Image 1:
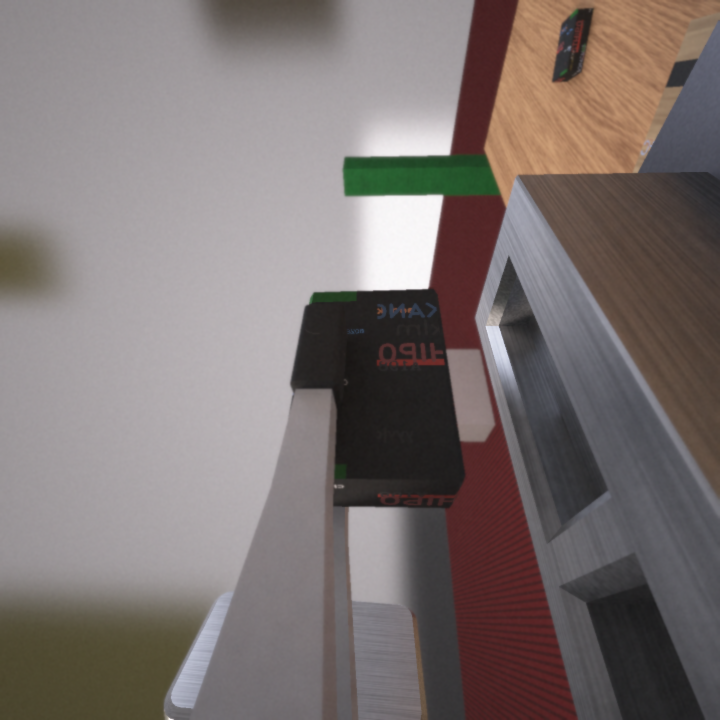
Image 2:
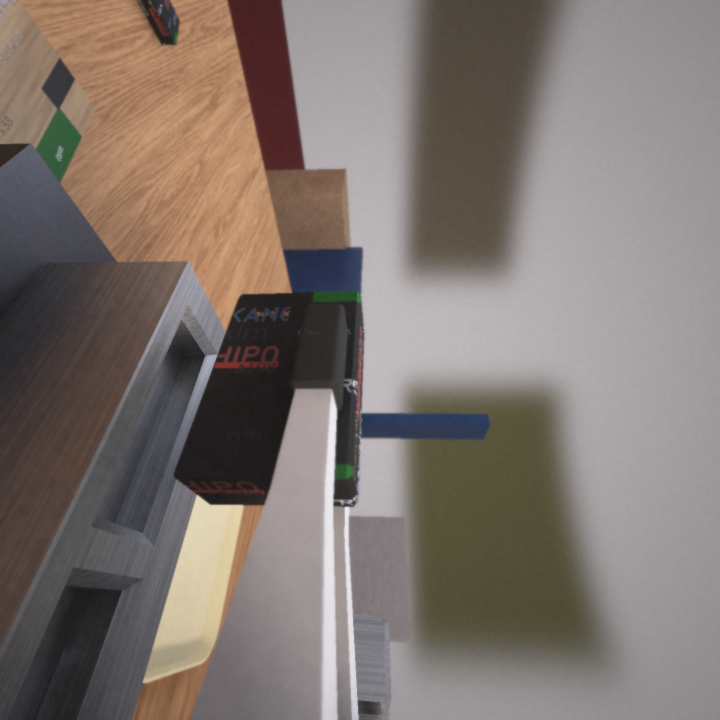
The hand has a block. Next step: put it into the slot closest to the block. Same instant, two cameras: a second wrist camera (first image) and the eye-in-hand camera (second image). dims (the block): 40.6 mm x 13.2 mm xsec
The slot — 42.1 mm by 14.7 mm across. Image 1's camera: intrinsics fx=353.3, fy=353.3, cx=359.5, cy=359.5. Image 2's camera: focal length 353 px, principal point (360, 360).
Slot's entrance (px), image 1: (525, 379)
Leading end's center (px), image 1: (445, 386)
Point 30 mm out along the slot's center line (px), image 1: (347, 377)
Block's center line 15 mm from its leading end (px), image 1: (365, 386)
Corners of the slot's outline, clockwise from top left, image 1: (508, 269), (595, 486), (547, 525), (489, 325)
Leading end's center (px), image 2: (223, 388)
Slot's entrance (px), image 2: (172, 415)
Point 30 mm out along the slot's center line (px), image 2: (315, 417)
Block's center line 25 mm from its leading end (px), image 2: (348, 387)
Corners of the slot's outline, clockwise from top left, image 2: (188, 317), (212, 355), (152, 533), (105, 515)
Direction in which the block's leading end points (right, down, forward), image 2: [-1.00, 0.02, 0.07]
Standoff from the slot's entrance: 12 mm
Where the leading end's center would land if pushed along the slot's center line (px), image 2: (163, 387)
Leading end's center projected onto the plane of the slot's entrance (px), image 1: (510, 386)
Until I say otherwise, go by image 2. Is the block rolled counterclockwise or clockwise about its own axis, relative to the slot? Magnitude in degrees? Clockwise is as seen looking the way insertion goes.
Clockwise, 3°
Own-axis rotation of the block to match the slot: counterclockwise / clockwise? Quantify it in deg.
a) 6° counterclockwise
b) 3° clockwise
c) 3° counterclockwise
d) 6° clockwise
c
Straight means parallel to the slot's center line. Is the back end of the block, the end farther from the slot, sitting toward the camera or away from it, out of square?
Toward the camera
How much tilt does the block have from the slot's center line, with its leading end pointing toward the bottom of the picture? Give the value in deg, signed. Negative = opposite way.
1
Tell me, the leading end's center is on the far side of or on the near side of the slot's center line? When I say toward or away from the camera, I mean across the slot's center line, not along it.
Near side
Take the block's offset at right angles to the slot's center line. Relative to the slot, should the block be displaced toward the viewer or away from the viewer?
Away from the viewer
